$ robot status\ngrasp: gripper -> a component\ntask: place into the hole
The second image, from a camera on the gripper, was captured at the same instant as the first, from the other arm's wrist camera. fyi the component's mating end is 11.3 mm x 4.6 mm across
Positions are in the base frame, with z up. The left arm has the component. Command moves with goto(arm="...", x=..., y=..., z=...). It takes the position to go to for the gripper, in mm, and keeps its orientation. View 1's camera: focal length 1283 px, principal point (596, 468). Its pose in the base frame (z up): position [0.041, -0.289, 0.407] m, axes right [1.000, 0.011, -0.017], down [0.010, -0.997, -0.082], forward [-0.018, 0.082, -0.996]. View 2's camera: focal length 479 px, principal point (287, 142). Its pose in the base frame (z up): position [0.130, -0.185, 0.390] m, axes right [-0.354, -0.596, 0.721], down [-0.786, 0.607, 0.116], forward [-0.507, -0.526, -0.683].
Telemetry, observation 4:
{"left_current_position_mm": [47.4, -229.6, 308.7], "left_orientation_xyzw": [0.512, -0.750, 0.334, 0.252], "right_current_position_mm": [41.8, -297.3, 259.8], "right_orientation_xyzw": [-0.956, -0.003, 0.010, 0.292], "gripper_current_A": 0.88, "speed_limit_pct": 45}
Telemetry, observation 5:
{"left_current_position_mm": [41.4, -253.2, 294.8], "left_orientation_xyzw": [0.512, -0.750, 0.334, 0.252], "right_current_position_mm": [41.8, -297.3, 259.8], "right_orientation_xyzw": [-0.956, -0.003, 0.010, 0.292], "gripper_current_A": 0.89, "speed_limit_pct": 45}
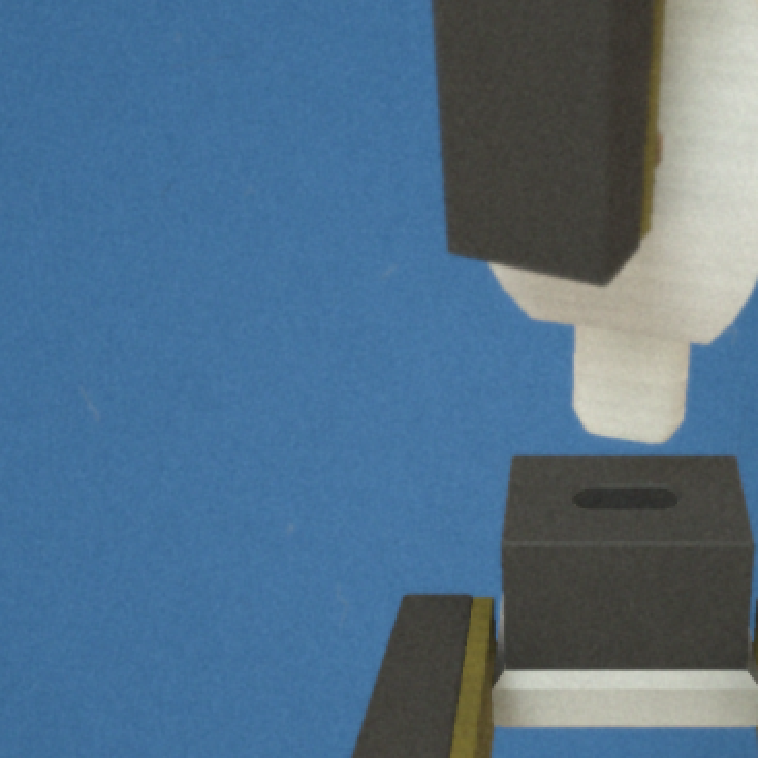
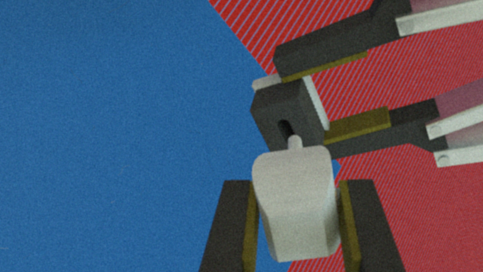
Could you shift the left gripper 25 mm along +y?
goto(arm="left", x=41.4, y=-228.2, z=294.8)

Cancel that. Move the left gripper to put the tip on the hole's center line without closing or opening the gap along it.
goto(arm="left", x=41.4, y=-250.6, z=290.9)
